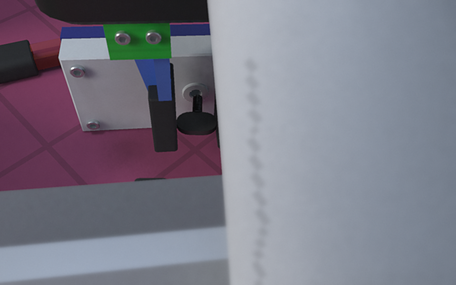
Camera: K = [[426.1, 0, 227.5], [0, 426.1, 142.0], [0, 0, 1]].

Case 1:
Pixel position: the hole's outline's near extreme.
(195, 90)
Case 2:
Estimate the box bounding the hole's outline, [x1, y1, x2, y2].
[190, 90, 201, 97]
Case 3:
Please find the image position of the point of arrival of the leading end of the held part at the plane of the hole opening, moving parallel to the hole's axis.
(197, 96)
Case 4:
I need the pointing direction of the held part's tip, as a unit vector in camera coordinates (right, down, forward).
[-0.03, -0.71, 0.70]
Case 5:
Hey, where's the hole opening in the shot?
(195, 94)
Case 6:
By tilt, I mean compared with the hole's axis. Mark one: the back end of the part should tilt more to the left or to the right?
right
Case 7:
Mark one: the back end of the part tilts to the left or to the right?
left
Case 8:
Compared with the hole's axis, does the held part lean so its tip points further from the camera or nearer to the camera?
Further
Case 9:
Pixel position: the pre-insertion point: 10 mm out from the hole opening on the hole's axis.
(197, 112)
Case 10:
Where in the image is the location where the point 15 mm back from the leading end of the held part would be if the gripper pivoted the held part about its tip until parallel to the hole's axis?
(200, 126)
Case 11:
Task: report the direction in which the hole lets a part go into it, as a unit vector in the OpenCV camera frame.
[-0.12, -0.79, 0.60]
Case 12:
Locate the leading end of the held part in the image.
(197, 98)
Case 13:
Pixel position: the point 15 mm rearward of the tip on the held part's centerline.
(196, 123)
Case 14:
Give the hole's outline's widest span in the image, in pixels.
11
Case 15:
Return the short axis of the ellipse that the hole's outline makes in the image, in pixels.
7
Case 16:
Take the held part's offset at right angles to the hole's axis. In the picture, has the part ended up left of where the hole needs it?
No
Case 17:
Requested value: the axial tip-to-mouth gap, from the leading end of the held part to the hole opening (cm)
0.10
